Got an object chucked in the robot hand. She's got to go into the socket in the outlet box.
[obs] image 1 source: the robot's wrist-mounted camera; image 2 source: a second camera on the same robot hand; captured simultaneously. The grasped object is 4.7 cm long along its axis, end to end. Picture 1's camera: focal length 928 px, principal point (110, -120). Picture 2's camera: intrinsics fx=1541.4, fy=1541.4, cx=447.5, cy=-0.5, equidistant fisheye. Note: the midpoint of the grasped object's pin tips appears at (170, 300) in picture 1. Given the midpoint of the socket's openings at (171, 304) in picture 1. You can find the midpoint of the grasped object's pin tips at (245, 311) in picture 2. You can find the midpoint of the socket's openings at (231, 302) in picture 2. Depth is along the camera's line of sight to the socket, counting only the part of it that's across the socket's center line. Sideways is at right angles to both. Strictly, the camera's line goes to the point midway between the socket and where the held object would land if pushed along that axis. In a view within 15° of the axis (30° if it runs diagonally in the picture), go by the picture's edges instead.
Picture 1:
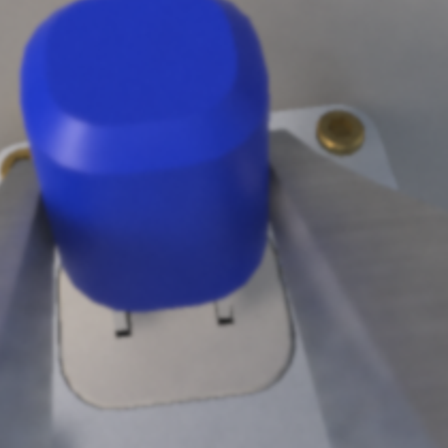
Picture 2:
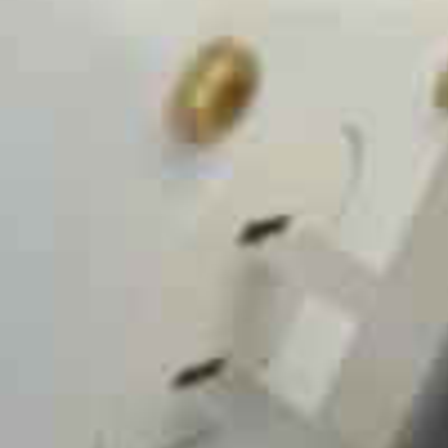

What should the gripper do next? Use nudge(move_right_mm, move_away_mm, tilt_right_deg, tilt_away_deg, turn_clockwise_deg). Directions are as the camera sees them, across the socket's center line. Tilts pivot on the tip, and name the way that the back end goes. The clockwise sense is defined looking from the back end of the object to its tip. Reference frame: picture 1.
nudge(0.1, 0.2, 0, 0, 0)
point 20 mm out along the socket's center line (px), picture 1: (161, 217)
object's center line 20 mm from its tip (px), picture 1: (159, 212)
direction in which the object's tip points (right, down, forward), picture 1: [0.10, 0.77, 0.63]
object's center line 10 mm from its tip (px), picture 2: (354, 386)
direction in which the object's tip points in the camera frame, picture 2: [-0.81, -0.45, 0.37]
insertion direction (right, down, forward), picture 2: [-0.81, -0.45, 0.37]
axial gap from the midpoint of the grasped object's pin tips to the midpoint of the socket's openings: 1 mm
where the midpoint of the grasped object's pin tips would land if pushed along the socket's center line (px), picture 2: (231, 302)
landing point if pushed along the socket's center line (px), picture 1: (171, 305)
